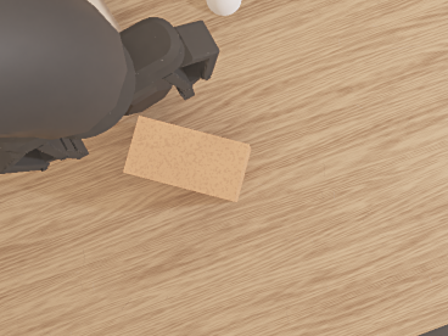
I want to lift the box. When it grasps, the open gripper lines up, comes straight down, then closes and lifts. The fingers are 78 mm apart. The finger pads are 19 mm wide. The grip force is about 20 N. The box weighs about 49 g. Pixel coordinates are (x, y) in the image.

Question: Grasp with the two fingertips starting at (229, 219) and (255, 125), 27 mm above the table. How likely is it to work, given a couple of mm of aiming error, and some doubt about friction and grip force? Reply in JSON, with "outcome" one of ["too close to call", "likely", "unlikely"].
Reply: {"outcome": "likely"}
